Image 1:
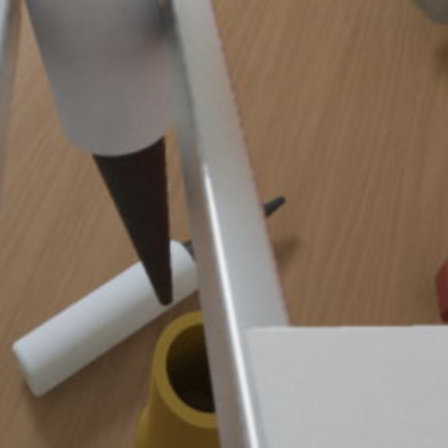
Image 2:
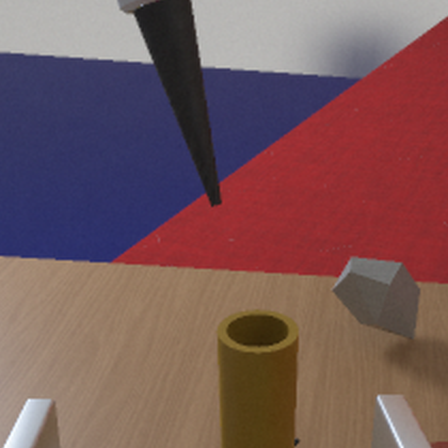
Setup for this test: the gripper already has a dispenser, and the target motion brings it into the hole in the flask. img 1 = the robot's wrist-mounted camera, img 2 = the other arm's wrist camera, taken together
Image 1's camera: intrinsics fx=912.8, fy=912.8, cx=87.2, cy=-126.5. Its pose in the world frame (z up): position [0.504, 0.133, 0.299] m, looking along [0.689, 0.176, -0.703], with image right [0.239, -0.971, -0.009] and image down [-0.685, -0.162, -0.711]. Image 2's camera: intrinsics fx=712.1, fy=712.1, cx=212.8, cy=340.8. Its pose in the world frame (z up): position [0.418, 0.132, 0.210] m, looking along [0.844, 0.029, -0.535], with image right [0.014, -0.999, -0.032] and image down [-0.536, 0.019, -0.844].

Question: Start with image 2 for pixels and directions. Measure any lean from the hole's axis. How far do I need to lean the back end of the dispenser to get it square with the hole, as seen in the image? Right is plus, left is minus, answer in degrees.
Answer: 14°

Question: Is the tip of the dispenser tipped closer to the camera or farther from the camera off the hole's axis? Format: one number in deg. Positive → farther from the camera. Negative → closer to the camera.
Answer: -11

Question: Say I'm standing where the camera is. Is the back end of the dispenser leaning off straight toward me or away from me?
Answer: Away

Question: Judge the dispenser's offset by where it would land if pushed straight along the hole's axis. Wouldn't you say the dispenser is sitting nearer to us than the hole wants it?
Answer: Yes

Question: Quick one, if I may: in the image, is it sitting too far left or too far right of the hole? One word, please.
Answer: left

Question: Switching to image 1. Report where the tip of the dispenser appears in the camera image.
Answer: x=165, y=299

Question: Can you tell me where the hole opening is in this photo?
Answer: x=207, y=367

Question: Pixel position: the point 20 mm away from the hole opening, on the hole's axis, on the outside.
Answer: x=217, y=326

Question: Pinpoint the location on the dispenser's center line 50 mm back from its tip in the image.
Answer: x=106, y=54

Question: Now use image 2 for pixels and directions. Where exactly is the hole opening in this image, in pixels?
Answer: x=257, y=330

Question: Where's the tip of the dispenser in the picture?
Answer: x=216, y=204

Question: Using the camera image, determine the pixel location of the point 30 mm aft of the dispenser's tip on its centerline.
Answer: x=175, y=55

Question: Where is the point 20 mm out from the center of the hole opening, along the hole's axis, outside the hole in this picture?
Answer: x=257, y=252

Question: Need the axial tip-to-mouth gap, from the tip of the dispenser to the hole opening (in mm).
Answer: 32.4 mm

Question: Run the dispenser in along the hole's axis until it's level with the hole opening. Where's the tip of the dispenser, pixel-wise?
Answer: x=220, y=336

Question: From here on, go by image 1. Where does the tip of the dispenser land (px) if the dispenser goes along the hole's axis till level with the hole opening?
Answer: x=156, y=368

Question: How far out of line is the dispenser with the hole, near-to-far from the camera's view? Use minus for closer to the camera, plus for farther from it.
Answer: -2.7 mm

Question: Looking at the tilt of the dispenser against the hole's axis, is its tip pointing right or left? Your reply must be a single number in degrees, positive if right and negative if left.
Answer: 14
